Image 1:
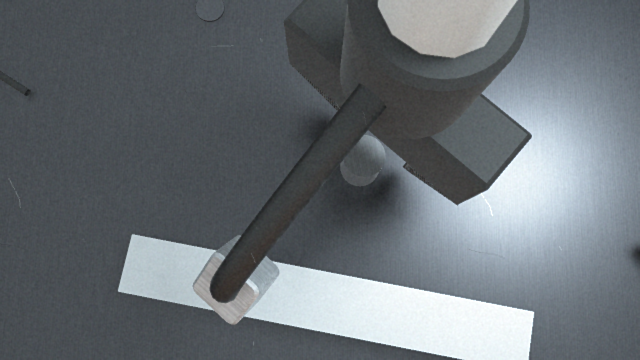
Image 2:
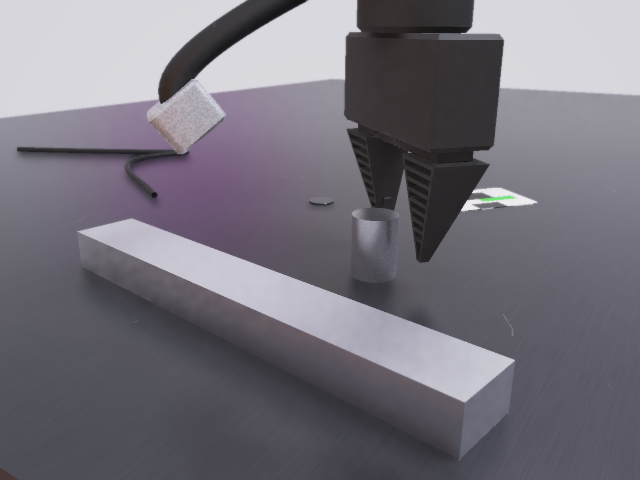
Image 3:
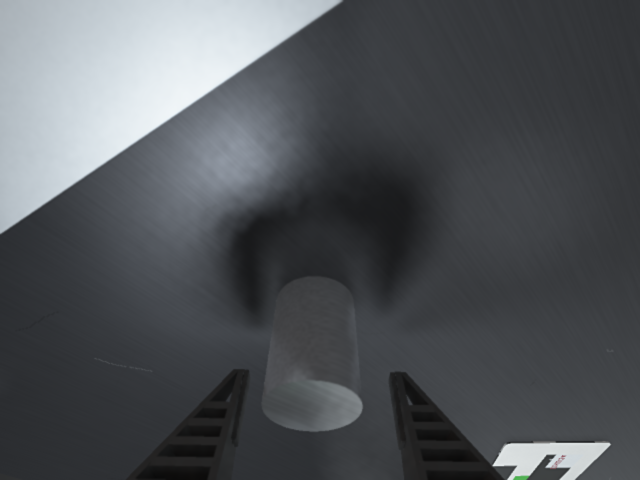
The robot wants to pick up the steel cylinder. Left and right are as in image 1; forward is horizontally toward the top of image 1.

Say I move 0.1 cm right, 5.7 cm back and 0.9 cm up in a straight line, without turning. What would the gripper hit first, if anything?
The steel cylinder
